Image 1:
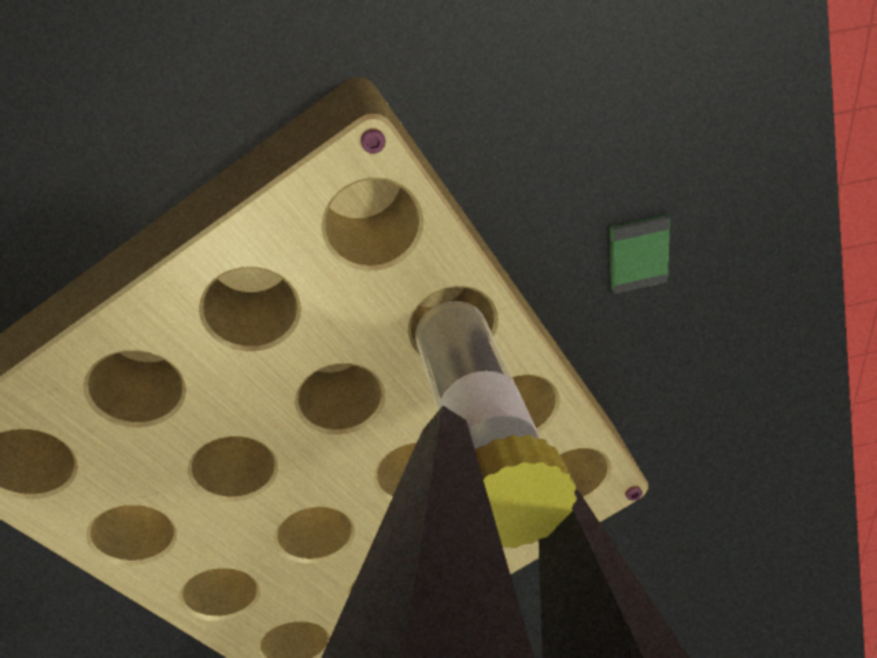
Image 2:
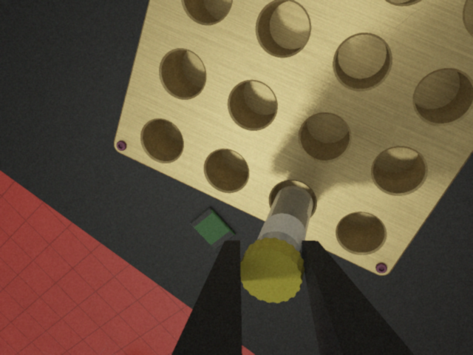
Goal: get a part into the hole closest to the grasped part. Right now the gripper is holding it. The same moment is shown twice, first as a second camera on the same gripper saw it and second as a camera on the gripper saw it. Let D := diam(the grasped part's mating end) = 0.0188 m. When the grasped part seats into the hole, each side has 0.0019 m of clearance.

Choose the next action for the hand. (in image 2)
It's lined up and straight, so push it straight in.
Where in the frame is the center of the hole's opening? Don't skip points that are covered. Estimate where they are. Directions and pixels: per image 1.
[453, 326]
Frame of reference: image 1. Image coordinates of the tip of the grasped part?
[450, 330]
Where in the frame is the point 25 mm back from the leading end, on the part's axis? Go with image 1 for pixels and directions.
[472, 387]
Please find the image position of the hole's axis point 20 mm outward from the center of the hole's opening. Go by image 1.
[471, 370]
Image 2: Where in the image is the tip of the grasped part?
[294, 202]
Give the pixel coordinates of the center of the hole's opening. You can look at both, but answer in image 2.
[292, 202]
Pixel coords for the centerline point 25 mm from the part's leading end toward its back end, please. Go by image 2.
[286, 226]
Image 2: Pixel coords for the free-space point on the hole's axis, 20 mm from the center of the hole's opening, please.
[286, 220]
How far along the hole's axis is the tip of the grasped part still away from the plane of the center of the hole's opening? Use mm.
2 mm
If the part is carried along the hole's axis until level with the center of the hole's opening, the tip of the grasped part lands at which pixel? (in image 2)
[294, 200]
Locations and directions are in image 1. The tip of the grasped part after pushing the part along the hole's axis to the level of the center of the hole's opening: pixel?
[449, 326]
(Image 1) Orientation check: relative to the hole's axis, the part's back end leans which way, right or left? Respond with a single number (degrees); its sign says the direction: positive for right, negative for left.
0
